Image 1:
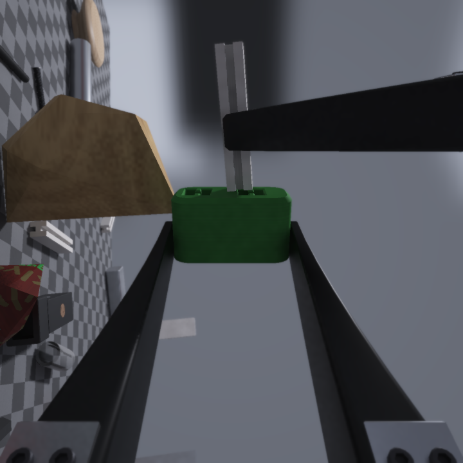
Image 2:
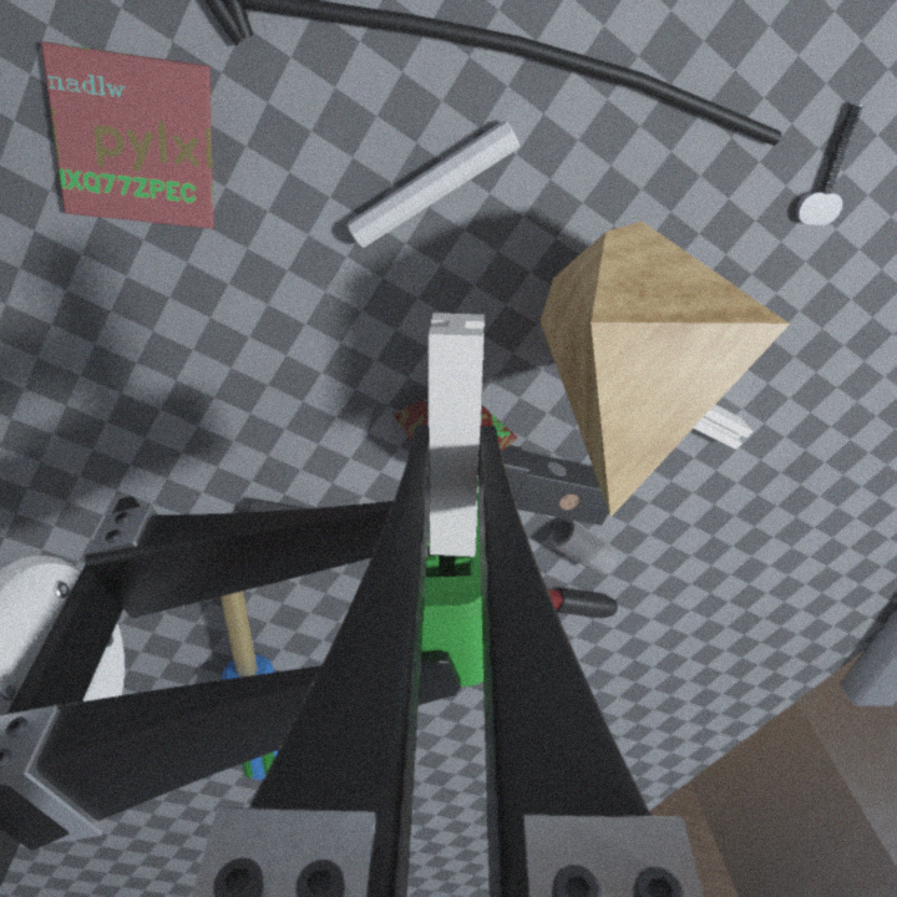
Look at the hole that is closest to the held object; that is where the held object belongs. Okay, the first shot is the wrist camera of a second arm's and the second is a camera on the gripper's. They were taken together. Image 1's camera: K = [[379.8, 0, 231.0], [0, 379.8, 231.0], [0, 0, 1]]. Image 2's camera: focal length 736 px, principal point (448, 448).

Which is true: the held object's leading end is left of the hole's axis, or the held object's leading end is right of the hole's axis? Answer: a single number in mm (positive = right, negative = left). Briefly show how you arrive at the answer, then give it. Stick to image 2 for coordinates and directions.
Tip at (453, 540), hole at (446, 557)
Gap along the axis ≈ 0.9 mm
Pushed straight in, it lands at (453, 543)
Its miss has a component of 8.5 px right
Scale that way ≈ 4.21 px/mm
Offset = 8.5 / 4.21 = 2.0 mm
Answer: 2.0
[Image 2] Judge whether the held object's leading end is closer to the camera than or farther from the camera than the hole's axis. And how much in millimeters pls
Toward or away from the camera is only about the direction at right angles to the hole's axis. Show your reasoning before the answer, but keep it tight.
Image 2: tip at (453, 540), hole at (446, 557)
Image 1: tip at (240, 188), hole at (251, 191)
Let g be the gap along the axis, d the offset away from image 2's camera, and s the offset to the right in image 2
s ≈ 2.0 mm
In image 2 it looks 3.8 mm out along the axis: 0.69 g + 0.72 d - 0.01 s = 3.8
In image 1 it looks 1.2 mm out along the axis: 0.97 g - 0.02 d + 0.23 s = 1.2
Solving: g = 0.9 mm, d = 4.5 mm
Answer: farther, 4.5 mm
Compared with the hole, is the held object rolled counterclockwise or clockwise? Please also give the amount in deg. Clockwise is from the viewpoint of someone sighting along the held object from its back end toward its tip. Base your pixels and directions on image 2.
clockwise, 4°
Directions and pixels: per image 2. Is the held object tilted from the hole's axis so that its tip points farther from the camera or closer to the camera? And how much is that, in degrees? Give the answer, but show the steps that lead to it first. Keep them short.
If it were straight, the held object would be seen about 45° from end-on
It's seen about 50° from end-on
Its back end leans 50 - 45 = 5° farther from the camera, so its tip points closer to the camera
Answer: closer, 5°
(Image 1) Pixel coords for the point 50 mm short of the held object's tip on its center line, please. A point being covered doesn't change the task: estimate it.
(230, 61)
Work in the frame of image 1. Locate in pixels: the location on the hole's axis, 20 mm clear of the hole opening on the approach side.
(252, 143)
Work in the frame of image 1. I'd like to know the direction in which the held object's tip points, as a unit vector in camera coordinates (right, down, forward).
[0.08, 0.96, 0.28]
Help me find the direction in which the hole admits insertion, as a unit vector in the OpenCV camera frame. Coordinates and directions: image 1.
[0.00, 0.94, 0.34]
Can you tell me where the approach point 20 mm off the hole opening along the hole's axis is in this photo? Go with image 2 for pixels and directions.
(441, 493)
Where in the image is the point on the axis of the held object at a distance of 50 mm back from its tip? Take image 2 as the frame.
(456, 350)
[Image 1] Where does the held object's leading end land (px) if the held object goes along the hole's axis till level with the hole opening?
(240, 190)
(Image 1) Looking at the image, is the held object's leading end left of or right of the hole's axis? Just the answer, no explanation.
left
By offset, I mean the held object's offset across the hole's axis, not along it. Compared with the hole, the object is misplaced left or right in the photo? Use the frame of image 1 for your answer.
Left
